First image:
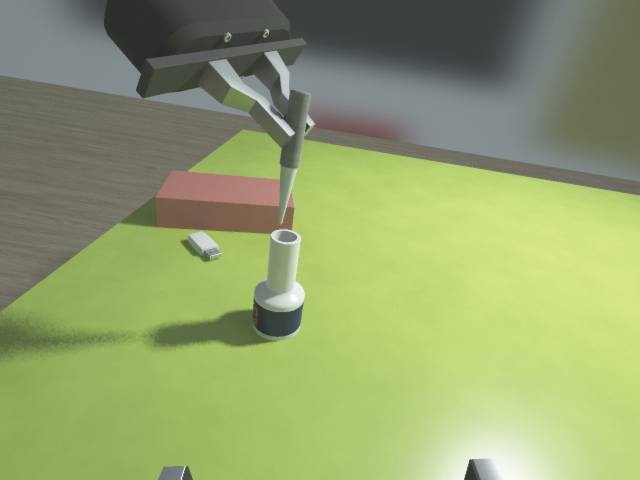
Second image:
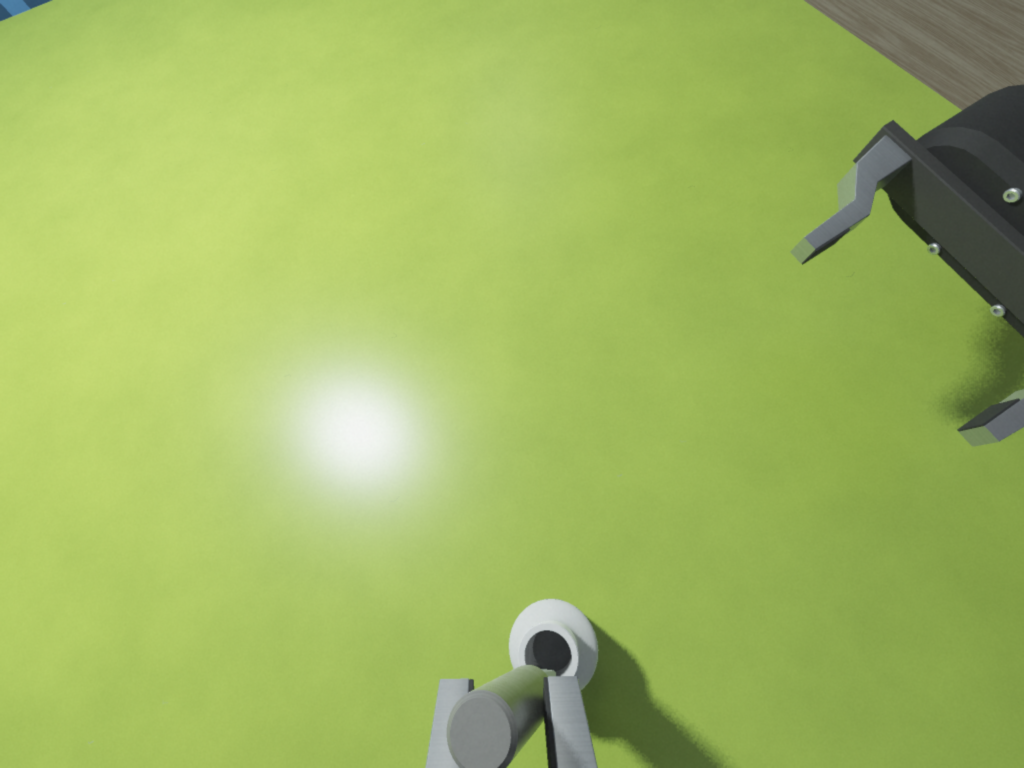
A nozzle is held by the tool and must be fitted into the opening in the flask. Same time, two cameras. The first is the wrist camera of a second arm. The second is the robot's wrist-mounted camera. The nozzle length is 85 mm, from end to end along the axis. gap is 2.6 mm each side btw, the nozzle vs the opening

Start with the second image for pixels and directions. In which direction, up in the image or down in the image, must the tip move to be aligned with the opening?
up

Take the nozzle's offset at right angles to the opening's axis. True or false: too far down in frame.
True

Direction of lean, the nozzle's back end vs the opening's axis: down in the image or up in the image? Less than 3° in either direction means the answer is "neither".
neither

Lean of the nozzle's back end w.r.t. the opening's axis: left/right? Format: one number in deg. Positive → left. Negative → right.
6

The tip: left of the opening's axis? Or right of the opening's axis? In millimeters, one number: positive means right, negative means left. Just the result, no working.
1.7

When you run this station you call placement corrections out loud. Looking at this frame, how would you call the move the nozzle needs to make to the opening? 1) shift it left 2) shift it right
1
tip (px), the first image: [280, 223]
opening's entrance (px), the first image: [285, 236]
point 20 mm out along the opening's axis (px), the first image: [288, 210]
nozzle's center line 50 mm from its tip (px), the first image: [291, 150]
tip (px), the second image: [552, 674]
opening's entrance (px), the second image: [547, 656]
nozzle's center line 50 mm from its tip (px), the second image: [521, 700]
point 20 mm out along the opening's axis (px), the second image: [545, 661]
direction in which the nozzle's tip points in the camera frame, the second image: [0.24, 0.40, 0.89]
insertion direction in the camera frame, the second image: [0.14, 0.41, 0.90]
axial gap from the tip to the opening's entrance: 8.7 mm
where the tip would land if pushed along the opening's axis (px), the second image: [553, 671]
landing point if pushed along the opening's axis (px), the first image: [279, 235]
